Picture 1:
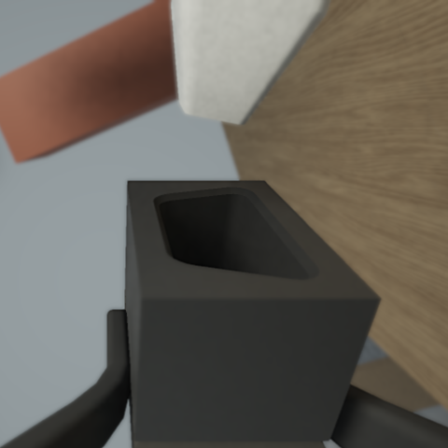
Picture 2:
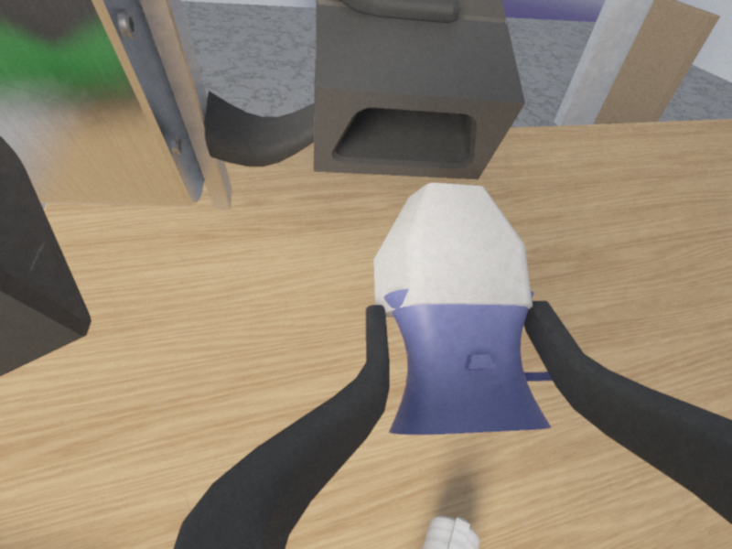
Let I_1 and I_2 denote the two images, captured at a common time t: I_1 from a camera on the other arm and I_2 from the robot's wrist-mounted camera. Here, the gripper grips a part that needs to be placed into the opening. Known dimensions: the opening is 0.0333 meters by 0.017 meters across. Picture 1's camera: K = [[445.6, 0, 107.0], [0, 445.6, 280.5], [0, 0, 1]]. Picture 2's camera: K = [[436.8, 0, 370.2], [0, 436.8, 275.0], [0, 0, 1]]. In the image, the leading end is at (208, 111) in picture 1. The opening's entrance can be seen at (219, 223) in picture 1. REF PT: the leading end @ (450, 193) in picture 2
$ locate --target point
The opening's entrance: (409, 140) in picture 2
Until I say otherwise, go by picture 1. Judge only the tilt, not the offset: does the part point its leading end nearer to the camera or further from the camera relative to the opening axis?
nearer

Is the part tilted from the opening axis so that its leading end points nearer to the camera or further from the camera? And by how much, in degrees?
nearer, 2°

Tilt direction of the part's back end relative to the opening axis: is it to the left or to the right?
right

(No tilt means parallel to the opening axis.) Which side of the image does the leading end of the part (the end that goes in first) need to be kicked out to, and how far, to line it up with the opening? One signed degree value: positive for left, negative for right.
-7°
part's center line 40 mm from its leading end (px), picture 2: (466, 383)

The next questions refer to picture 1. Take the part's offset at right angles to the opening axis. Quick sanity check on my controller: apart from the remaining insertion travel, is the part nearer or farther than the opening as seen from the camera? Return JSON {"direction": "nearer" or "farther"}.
{"direction": "farther"}

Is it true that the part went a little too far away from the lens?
Yes

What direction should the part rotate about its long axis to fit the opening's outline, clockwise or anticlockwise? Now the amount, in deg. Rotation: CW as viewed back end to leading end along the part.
anticlockwise, 3°
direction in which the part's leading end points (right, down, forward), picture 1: [-0.13, 0.86, 0.49]
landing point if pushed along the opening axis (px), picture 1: (198, 206)
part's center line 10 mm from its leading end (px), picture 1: (225, 37)
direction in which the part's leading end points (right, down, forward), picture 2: [-0.03, -0.96, 0.26]
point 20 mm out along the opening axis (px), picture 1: (238, 84)
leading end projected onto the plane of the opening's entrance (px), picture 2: (443, 136)
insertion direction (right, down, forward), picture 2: [-0.04, -0.92, 0.38]

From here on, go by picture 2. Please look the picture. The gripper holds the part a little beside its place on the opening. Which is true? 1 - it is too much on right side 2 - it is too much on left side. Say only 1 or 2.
1

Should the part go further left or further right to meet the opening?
left
